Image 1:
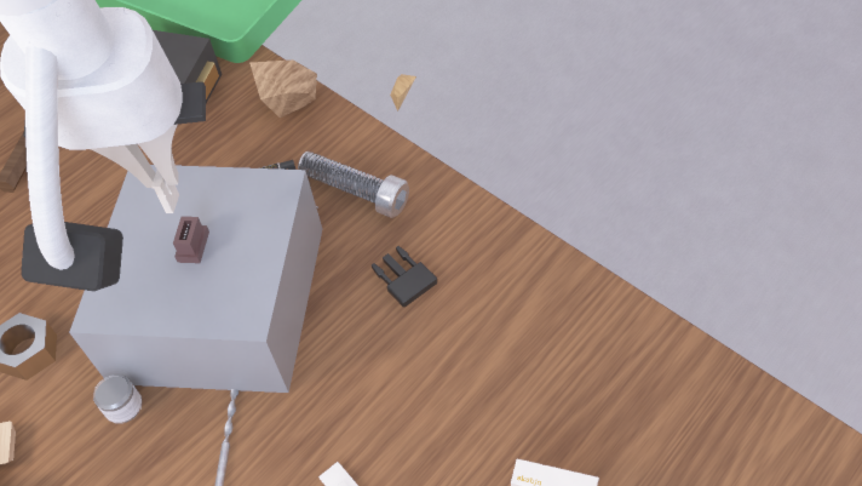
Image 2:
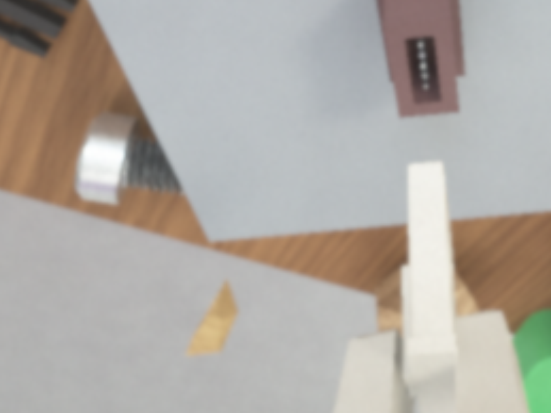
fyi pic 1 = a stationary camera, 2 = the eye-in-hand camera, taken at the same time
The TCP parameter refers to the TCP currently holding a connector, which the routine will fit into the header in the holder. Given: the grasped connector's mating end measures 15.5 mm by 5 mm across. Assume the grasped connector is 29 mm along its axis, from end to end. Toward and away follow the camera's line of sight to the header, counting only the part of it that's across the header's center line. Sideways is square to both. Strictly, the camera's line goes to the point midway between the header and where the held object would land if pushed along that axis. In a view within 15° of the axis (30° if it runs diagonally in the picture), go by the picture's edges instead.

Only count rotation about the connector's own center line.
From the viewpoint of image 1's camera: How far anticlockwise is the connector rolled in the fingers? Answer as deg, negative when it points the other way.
-10.5
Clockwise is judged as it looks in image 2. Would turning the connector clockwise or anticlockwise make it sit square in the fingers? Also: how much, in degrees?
10.5° anticlockwise
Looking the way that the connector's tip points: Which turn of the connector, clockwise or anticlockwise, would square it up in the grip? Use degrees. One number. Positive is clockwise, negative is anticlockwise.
-10.5
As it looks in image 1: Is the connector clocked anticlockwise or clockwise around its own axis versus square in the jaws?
clockwise
